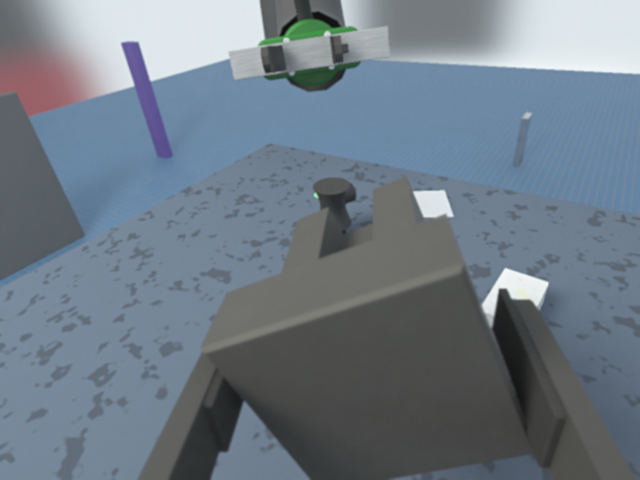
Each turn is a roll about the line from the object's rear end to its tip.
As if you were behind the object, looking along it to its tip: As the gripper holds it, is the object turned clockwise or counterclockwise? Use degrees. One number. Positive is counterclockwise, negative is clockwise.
22
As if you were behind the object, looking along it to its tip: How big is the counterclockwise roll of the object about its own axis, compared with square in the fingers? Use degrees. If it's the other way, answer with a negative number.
22
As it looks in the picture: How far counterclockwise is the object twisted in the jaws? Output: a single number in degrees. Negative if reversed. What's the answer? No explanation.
22
